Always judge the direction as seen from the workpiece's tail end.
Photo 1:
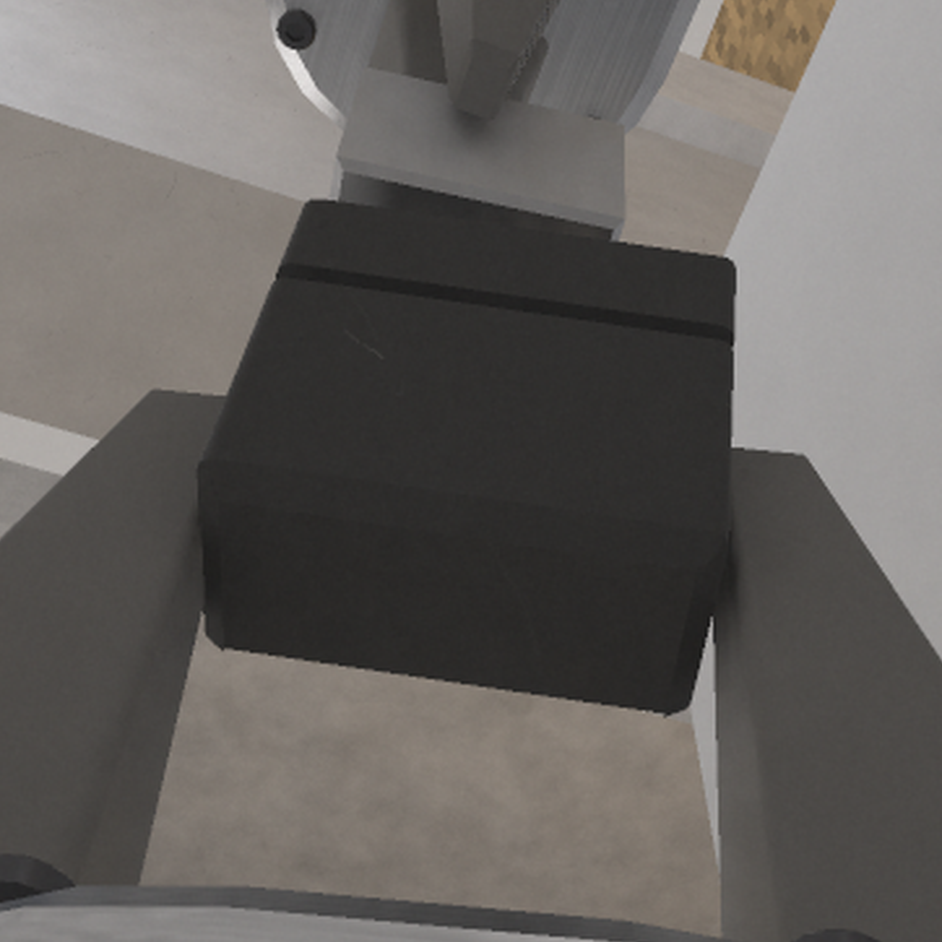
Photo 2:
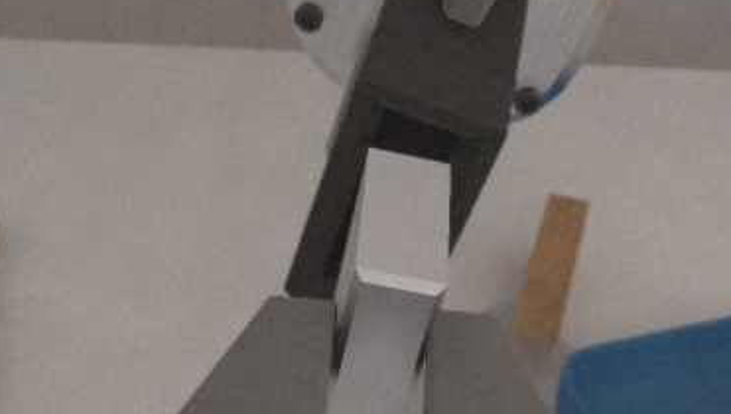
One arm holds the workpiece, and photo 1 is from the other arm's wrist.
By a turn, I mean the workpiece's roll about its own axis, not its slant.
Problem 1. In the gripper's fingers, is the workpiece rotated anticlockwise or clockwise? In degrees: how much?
clockwise, 8°
